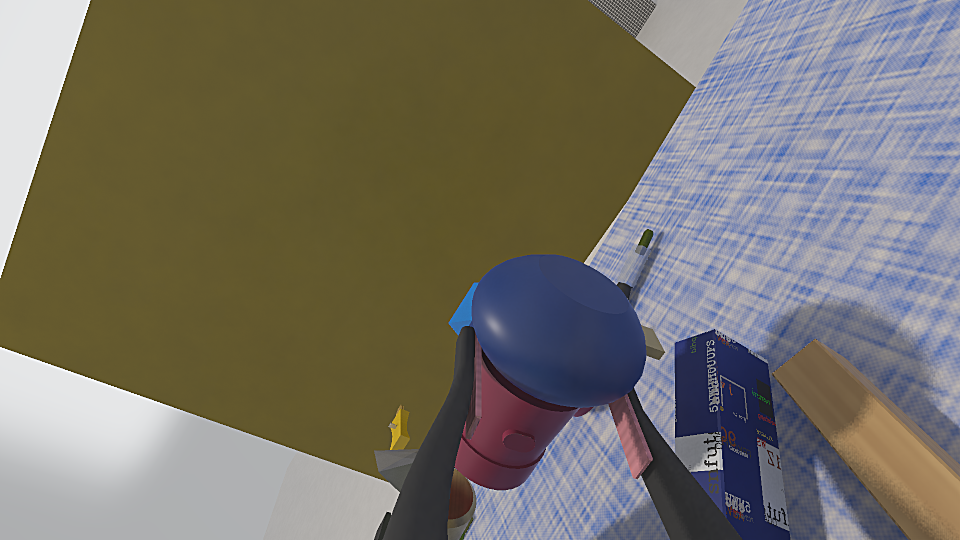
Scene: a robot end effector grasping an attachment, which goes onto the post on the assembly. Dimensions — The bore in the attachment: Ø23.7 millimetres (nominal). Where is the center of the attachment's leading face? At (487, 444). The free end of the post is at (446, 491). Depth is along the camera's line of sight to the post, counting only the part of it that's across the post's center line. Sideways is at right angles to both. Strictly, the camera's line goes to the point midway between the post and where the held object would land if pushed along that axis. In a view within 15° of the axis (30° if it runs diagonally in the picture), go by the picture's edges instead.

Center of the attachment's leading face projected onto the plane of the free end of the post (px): (470, 477)
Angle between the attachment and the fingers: 90 degrees
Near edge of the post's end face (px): (433, 514)
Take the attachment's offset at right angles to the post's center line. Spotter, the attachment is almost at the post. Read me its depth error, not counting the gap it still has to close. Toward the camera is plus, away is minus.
-10 mm
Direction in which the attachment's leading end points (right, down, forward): [-0.37, 0.81, 0.44]
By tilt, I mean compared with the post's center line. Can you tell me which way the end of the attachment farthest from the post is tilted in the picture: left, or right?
Right
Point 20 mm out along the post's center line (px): (464, 453)
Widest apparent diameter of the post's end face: 59 px
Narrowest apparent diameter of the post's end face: 49 px
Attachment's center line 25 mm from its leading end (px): (517, 394)
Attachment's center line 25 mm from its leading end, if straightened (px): (514, 393)
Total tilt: 2 degrees
